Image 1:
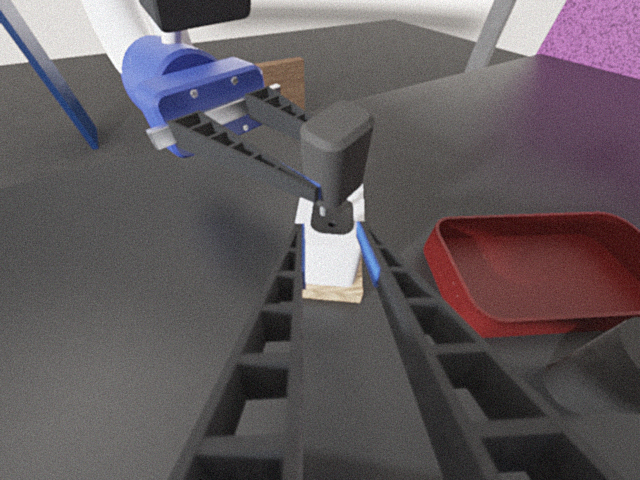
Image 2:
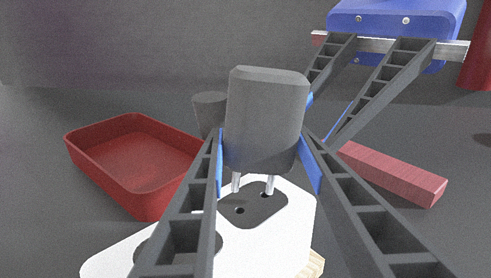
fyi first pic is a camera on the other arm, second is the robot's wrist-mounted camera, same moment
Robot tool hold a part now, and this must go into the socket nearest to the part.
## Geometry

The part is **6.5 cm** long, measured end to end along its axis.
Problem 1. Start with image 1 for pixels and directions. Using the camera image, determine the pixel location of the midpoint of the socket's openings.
[332, 214]

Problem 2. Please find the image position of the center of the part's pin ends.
[332, 205]

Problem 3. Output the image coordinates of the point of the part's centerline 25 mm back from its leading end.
[334, 180]

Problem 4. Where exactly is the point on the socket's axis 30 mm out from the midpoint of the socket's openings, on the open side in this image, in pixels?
[335, 180]

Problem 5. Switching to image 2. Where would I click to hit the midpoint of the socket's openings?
[252, 202]

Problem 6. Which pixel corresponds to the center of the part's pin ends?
[251, 192]

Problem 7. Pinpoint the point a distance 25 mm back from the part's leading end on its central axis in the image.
[257, 151]

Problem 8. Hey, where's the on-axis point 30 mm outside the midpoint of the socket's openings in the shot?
[251, 156]

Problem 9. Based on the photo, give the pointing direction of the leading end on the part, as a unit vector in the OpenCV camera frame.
[-0.11, 0.92, 0.39]

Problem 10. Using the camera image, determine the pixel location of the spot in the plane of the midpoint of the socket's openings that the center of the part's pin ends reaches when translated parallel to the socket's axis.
[251, 203]

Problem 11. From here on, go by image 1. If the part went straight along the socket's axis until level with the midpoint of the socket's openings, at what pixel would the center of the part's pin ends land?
[332, 213]

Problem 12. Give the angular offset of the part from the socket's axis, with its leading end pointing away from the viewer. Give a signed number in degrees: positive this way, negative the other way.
+9.7

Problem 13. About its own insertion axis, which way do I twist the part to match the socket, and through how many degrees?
Counterclockwise, through 38.2 degrees.

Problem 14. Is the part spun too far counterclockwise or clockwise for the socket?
Clockwise

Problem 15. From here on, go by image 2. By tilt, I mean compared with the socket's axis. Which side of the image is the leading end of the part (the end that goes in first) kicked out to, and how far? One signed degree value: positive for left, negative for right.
8.0°

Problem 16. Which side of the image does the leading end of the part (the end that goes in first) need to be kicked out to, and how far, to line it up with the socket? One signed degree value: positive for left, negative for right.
-8.0°
